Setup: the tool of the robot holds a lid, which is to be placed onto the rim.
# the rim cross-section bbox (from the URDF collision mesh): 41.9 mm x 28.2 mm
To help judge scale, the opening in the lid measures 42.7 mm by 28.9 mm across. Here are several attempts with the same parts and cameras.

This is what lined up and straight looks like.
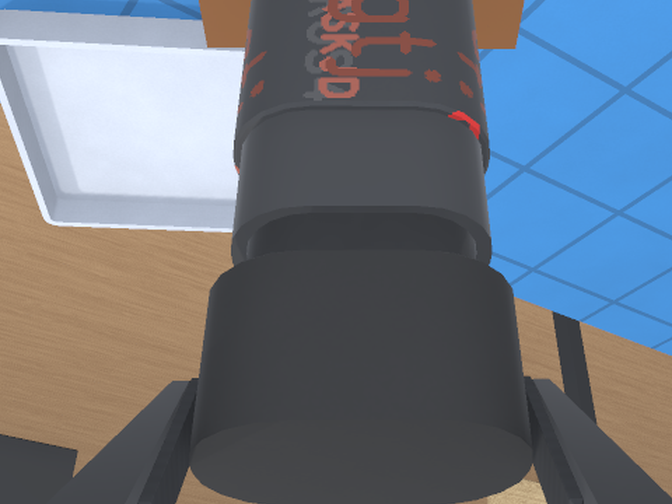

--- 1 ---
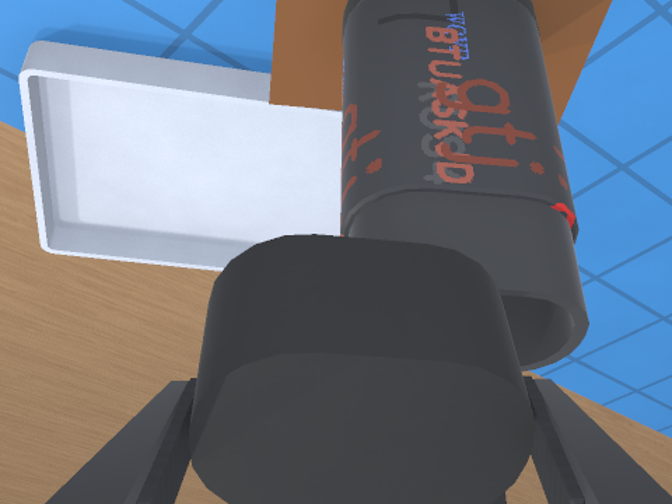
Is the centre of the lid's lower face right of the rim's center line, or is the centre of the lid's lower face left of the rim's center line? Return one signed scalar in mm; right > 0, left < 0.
-18.4
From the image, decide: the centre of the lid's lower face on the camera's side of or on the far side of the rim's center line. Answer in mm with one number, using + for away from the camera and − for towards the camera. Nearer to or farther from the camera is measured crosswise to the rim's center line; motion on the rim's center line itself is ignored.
-13.8
